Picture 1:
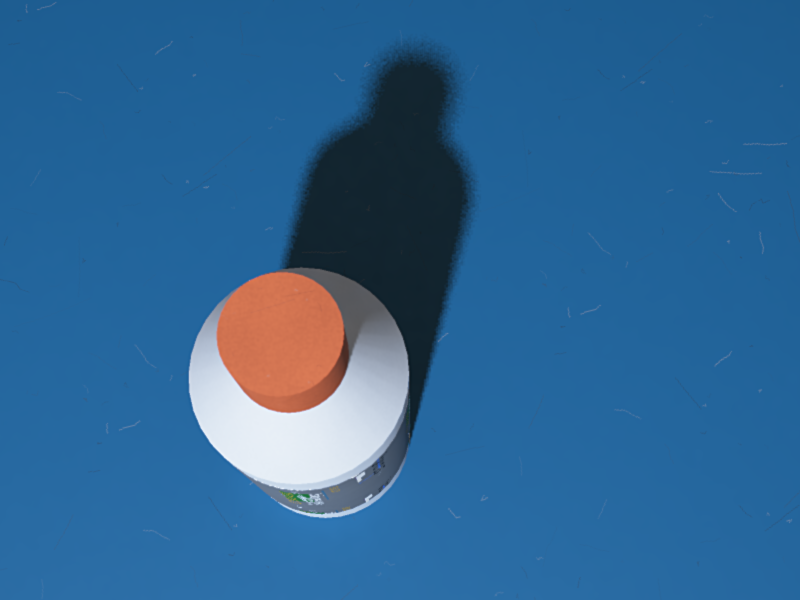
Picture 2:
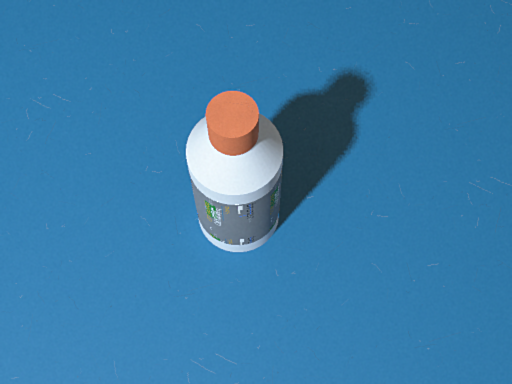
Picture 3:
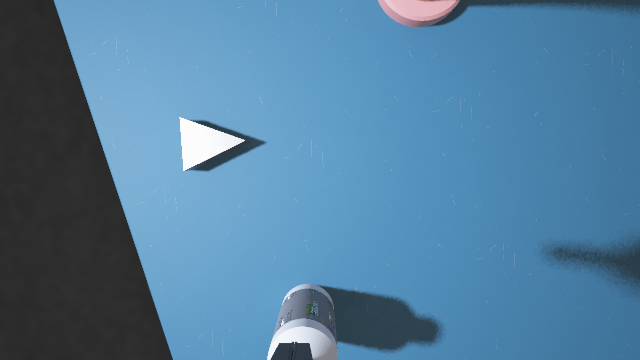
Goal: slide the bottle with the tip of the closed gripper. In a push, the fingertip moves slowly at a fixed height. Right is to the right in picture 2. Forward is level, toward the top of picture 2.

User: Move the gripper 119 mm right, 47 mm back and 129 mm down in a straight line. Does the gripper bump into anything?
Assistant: No
